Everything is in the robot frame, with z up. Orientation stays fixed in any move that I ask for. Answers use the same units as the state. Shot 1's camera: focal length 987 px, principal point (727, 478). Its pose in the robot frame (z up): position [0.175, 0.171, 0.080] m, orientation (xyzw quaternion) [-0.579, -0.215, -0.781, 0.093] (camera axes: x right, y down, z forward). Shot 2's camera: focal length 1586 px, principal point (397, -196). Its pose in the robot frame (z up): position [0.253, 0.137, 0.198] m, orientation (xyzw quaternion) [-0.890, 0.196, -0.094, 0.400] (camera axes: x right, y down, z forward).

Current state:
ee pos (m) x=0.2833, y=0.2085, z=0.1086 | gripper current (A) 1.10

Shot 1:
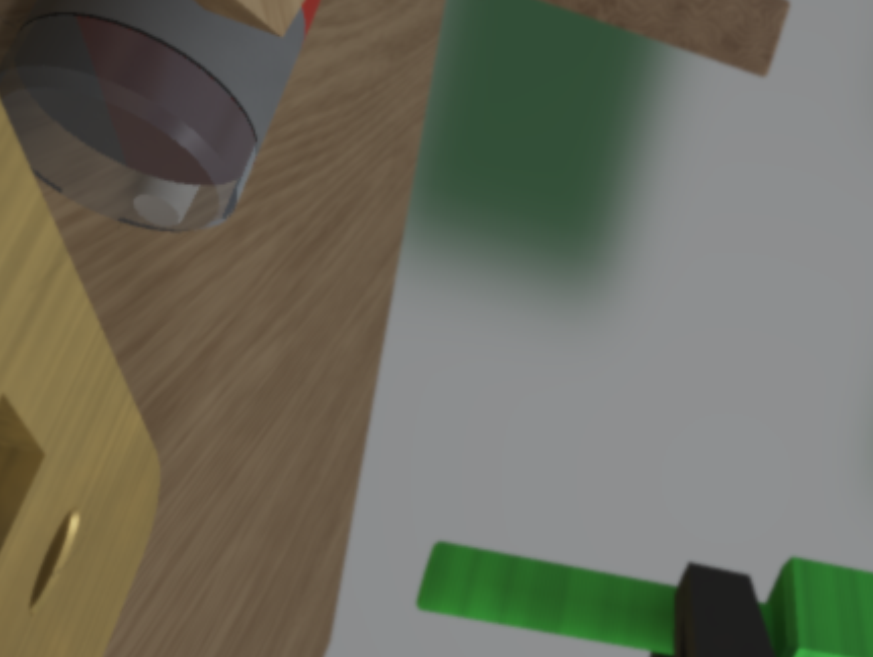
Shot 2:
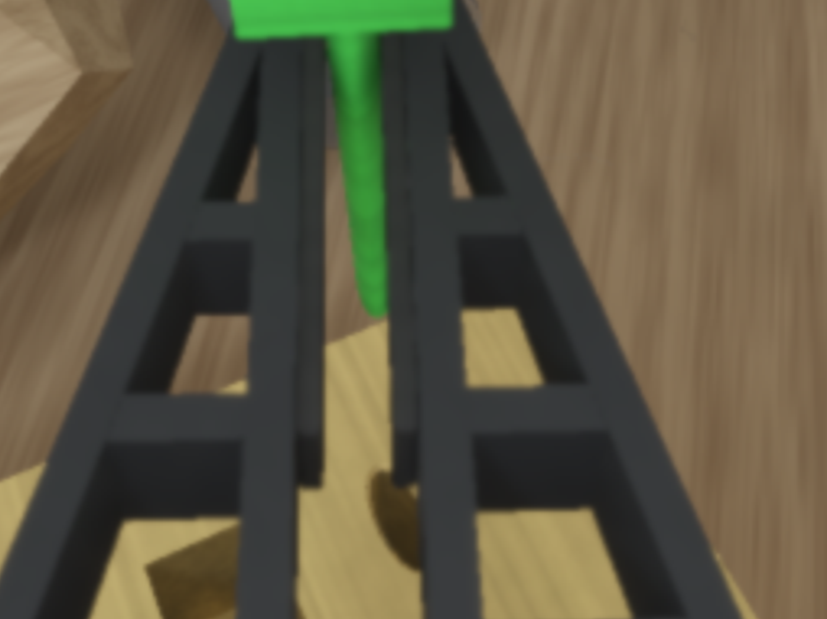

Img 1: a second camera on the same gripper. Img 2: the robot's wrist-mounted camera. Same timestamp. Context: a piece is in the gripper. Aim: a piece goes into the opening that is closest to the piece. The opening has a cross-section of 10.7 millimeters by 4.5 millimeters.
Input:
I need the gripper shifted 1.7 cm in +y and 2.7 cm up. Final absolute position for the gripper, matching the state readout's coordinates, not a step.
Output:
x=0.2833, y=0.2255, z=0.1356
